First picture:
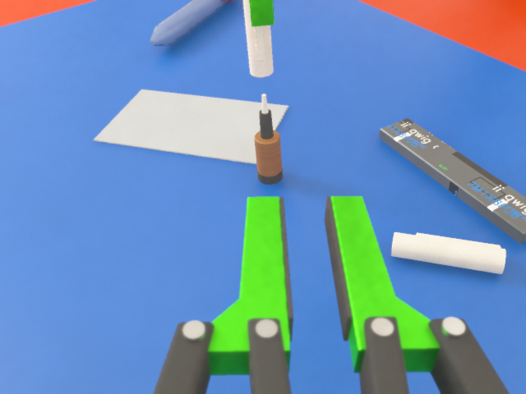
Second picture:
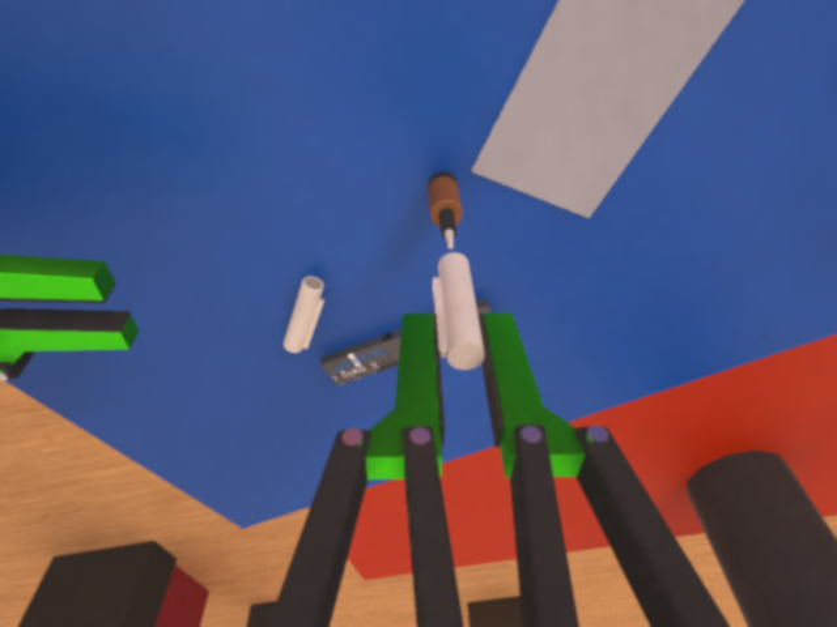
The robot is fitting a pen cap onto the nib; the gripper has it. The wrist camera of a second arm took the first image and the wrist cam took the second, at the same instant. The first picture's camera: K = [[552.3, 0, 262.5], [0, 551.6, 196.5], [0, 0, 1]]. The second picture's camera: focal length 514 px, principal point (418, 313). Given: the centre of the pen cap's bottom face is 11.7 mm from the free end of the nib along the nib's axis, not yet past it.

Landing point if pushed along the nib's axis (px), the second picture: (450, 246)
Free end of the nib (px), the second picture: (450, 246)
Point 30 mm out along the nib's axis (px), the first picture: (258, 33)
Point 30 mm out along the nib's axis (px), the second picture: (457, 298)

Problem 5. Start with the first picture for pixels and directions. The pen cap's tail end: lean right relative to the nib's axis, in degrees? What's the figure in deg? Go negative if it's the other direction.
-0.1

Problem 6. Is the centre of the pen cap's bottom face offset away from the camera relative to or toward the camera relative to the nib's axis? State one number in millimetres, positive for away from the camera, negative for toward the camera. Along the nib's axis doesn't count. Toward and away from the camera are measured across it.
0
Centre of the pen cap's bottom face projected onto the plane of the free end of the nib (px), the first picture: (263, 95)
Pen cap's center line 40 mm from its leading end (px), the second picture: (464, 346)
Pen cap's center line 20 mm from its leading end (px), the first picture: (258, 29)
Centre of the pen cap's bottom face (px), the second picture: (453, 264)
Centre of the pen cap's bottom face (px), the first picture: (261, 72)
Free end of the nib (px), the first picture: (263, 95)
